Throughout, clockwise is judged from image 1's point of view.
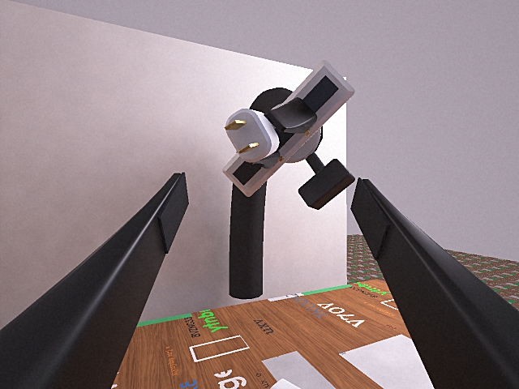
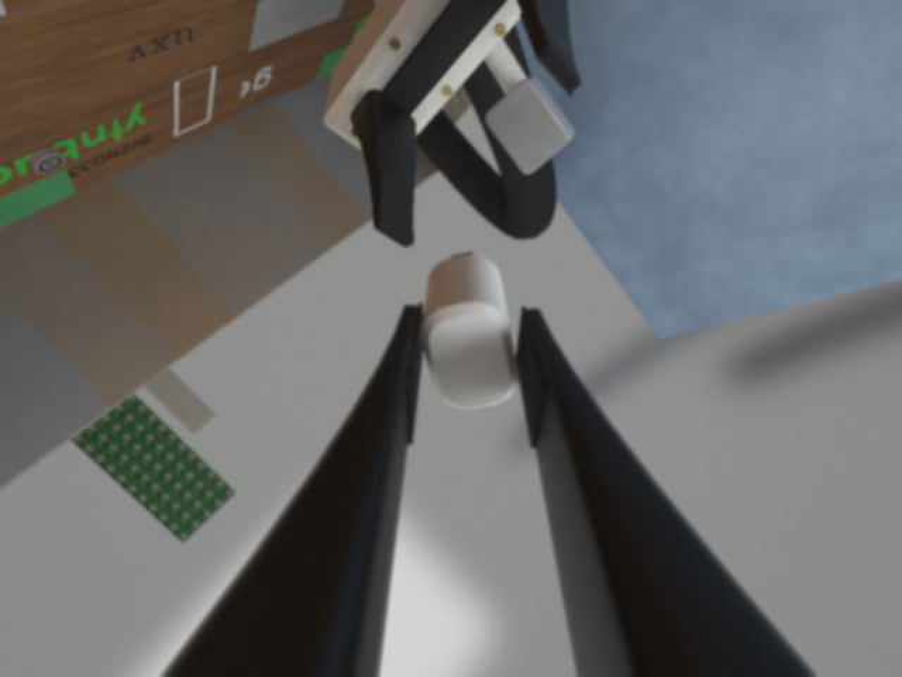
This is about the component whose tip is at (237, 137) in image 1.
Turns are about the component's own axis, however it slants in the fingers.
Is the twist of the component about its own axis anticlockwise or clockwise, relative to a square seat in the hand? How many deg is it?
15° clockwise
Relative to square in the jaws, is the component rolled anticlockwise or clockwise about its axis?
clockwise
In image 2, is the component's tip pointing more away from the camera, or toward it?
away
